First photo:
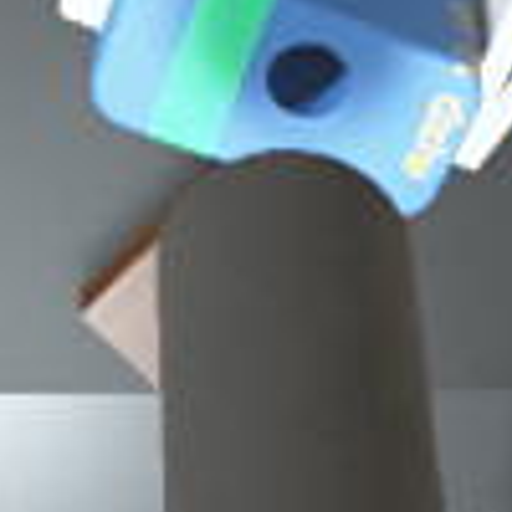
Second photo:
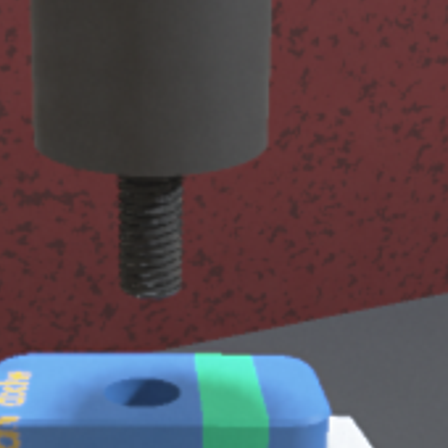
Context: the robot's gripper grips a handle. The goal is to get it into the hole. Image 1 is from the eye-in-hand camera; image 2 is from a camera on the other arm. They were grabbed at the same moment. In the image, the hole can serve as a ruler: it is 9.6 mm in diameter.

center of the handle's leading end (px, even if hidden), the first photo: (278, 183)
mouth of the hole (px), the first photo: (308, 81)
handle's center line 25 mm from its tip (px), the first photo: (288, 300)
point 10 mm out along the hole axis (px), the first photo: (307, 132)
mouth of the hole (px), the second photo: (142, 392)
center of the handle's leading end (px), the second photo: (150, 286)
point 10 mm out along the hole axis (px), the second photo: (142, 314)
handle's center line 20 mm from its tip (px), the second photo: (150, 128)
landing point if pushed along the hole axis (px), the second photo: (149, 373)
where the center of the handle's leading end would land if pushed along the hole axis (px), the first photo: (280, 123)
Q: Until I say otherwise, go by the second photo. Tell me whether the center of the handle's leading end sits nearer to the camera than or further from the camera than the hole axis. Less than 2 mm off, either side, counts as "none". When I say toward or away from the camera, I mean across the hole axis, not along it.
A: further
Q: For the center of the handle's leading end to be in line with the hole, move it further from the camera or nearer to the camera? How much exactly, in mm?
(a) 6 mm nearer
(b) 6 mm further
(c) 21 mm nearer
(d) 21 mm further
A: a
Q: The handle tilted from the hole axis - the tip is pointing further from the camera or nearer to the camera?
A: further
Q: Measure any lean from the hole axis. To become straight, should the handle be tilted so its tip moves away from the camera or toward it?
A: It should be tilted so its tip moves toward the camera.
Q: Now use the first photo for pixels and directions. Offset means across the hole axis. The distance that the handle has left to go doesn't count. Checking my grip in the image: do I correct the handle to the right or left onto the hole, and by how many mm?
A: Right, 3 mm
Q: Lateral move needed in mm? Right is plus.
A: 3 mm
